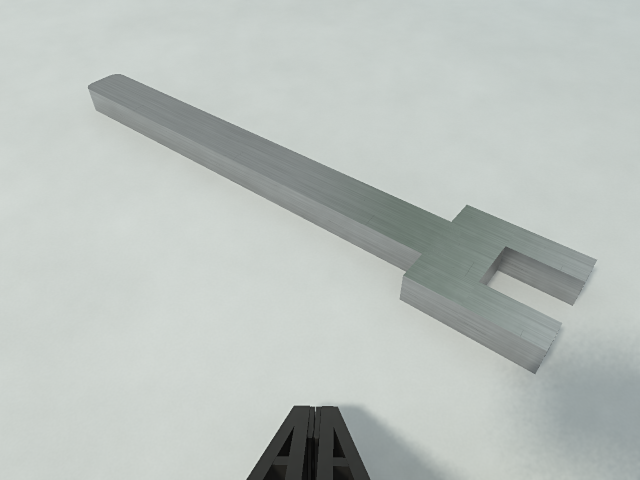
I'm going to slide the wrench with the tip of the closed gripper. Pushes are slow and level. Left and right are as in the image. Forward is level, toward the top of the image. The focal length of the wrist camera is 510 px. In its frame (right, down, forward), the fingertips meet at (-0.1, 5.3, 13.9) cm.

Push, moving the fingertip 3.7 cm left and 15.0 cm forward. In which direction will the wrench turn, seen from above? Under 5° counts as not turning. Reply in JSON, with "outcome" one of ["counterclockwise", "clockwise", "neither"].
{"outcome": "clockwise"}

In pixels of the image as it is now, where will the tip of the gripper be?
(241, 137)

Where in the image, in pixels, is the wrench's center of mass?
(296, 182)

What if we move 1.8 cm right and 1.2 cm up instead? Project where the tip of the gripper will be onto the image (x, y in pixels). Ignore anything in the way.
(385, 412)

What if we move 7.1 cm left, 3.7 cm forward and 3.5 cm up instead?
(59, 250)

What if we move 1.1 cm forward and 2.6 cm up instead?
(313, 346)

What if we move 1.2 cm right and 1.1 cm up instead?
(360, 415)
